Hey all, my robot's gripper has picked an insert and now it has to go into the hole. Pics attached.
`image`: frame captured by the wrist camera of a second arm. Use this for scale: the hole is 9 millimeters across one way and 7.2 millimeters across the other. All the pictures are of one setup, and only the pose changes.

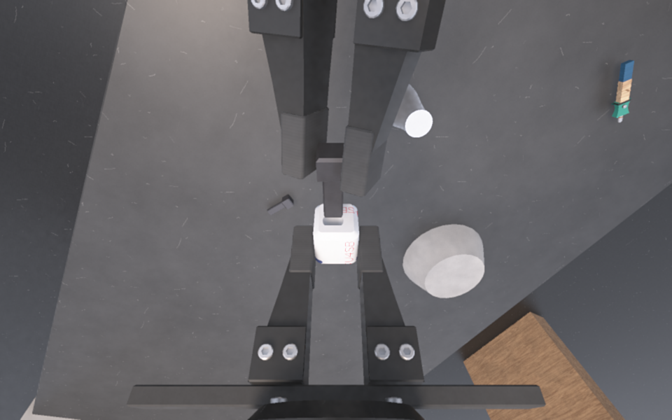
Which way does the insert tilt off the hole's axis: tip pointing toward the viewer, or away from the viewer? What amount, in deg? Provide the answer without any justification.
away, 3°
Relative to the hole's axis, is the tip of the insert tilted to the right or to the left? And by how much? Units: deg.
0°
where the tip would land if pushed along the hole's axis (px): [333, 218]
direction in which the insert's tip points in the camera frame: [0.00, 0.70, 0.71]

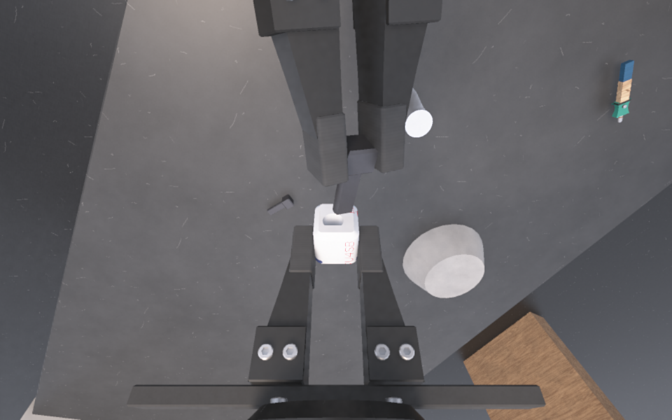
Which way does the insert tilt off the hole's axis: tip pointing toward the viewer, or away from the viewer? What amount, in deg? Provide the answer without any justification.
away, 1°
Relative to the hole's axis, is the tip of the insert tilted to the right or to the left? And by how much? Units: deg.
left, 8°
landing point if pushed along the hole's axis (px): [342, 220]
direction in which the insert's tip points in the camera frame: [-0.14, 0.72, 0.67]
